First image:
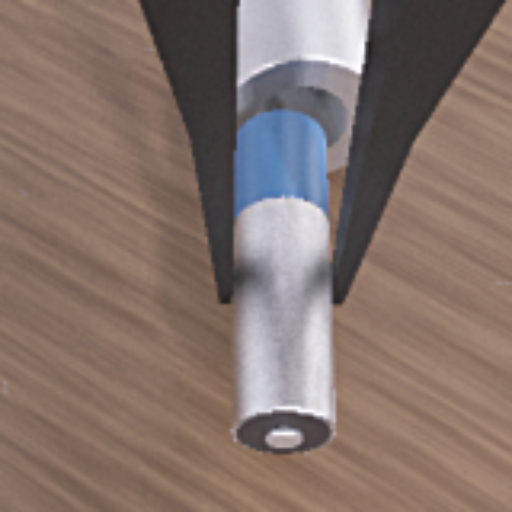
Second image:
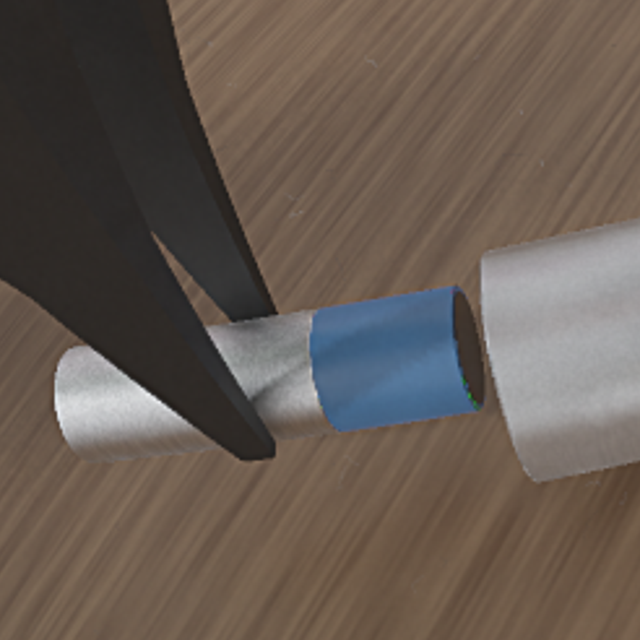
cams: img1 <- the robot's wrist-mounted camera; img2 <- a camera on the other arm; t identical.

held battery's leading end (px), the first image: [280, 143]
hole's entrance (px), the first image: [300, 123]
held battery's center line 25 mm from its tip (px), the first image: [281, 245]
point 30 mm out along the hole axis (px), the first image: [310, 244]
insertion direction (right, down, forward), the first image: [-0.03, -0.92, 0.39]
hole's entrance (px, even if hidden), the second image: [509, 367]
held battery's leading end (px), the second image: [470, 347]
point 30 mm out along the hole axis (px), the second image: [311, 406]
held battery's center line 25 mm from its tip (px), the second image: [308, 373]
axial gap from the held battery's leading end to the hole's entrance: 5.3 mm
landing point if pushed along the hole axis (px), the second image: [505, 340]
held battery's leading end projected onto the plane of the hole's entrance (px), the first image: [278, 123]
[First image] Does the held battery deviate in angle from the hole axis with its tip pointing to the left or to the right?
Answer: right
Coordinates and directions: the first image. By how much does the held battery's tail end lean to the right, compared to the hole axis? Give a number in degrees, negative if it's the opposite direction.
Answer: -2.4
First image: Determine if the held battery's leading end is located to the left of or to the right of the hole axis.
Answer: left
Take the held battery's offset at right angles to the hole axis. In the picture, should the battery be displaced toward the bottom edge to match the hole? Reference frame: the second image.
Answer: Yes
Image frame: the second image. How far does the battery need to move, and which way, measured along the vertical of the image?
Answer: 3.9 mm toward the bottom
